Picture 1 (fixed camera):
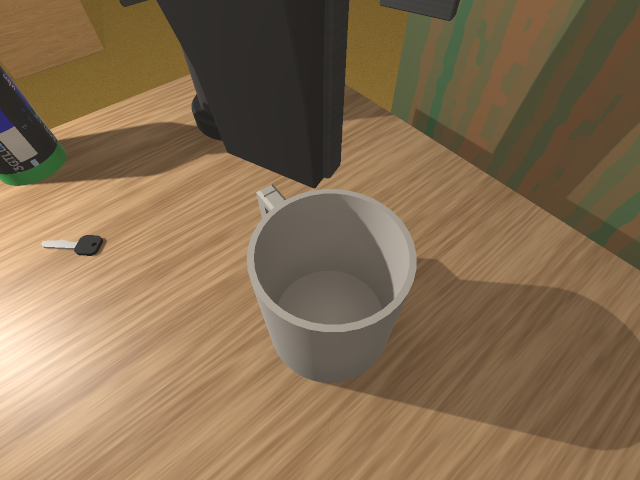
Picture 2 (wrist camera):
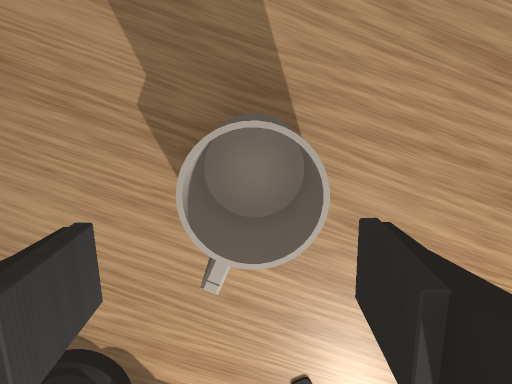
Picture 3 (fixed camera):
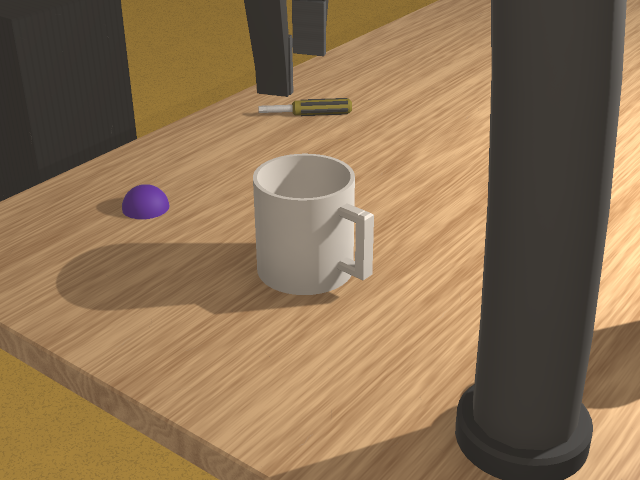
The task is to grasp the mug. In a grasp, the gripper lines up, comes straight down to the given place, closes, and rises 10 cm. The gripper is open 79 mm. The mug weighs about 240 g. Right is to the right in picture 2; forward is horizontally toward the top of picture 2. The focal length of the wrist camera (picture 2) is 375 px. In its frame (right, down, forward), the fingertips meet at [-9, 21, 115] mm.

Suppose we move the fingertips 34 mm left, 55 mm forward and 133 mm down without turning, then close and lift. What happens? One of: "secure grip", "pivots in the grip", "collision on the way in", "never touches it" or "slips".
never touches it
